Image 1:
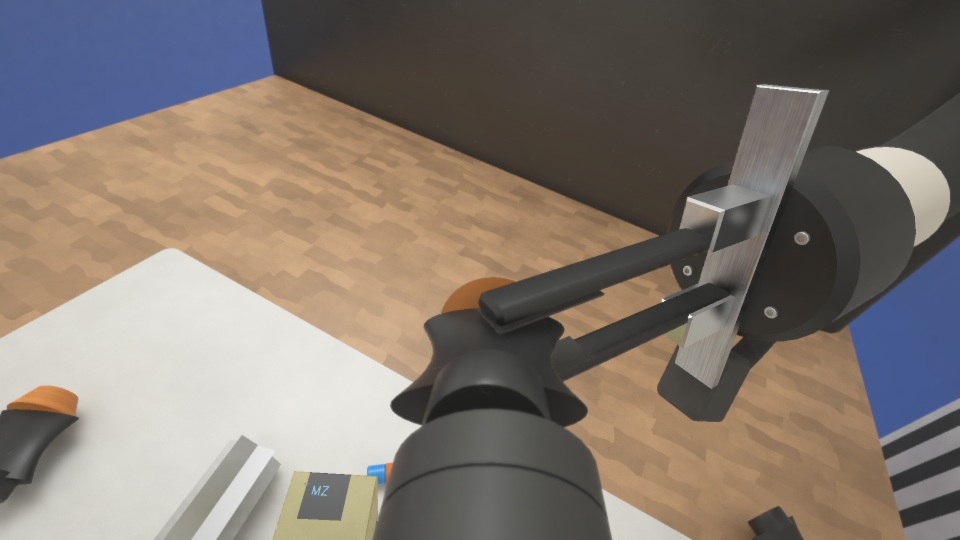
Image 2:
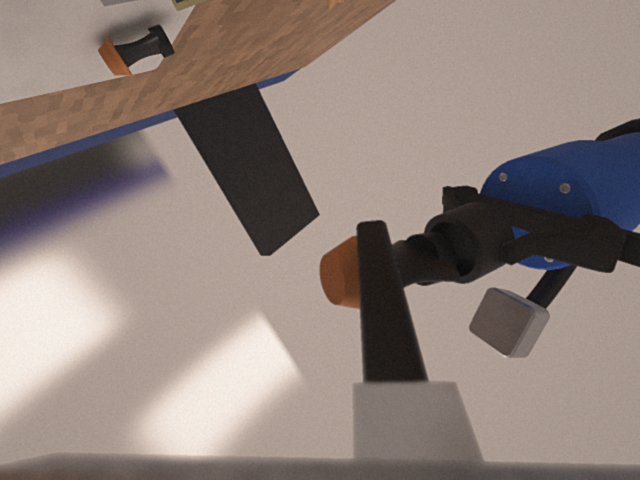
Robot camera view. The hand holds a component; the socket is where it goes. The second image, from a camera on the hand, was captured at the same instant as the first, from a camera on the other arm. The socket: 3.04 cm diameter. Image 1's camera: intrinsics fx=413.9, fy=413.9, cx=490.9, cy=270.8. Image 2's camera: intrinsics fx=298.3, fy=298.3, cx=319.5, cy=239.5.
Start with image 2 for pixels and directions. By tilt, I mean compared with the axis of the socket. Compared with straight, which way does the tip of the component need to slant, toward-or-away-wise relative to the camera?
Toward the camera
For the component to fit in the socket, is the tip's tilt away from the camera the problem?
Yes
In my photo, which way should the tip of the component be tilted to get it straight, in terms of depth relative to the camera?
Toward the camera
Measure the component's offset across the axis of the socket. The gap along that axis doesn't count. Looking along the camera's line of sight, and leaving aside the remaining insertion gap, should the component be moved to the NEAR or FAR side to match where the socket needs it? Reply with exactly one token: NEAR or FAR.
NEAR
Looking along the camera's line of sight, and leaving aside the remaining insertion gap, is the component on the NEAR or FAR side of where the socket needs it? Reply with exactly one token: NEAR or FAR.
FAR
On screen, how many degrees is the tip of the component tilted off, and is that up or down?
9°, down
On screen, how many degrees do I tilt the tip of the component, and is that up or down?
9°, up
